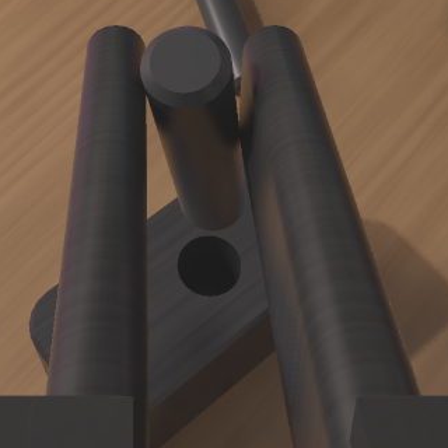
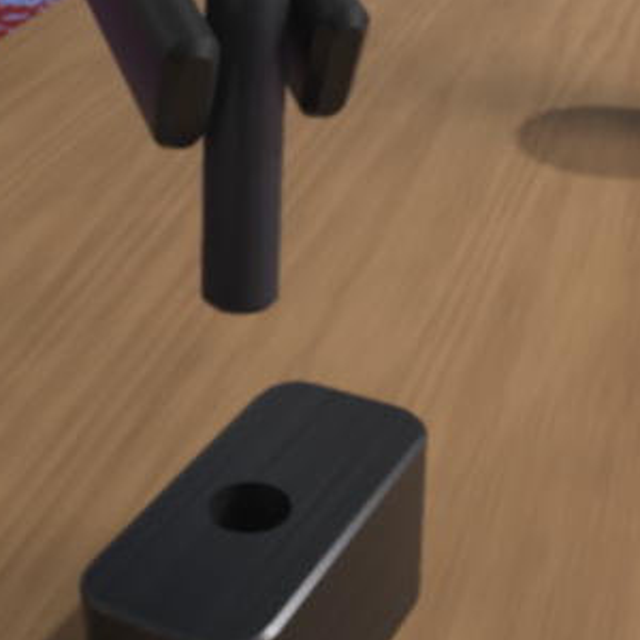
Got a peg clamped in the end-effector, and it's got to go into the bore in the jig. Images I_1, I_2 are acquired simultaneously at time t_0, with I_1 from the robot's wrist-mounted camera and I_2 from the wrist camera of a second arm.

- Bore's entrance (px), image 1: [209, 265]
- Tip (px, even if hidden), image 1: [213, 201]
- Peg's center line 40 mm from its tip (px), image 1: [189, 85]
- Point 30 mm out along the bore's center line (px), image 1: [213, 189]
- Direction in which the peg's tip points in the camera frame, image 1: [0.14, 0.48, 0.87]
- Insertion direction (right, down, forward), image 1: [0.04, 0.59, 0.80]
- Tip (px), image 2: [239, 304]
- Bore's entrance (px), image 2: [249, 507]
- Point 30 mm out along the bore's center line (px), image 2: [245, 316]
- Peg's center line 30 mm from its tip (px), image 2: [245, 72]
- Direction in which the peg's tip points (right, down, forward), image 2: [-0.03, 0.94, 0.33]
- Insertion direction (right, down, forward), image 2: [0.01, 0.88, 0.47]
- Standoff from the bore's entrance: 30.6 mm
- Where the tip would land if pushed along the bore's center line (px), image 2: [244, 497]
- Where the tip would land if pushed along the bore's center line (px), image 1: [208, 277]
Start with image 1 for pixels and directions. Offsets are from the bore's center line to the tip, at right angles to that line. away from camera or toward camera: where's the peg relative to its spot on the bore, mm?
toward camera, 2.3 mm
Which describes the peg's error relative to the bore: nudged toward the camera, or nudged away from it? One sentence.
It's nudged toward the camera.
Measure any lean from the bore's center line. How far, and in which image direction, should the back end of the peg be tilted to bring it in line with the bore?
5.0° to the right
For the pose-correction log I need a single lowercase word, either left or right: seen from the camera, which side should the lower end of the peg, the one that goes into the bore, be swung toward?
left
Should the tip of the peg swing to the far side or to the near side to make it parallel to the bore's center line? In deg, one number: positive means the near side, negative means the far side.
7.9
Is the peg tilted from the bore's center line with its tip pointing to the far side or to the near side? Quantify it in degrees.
Far side, 7.9°
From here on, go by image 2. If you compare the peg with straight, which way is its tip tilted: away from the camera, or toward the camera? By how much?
Toward the camera, 8.9 degrees
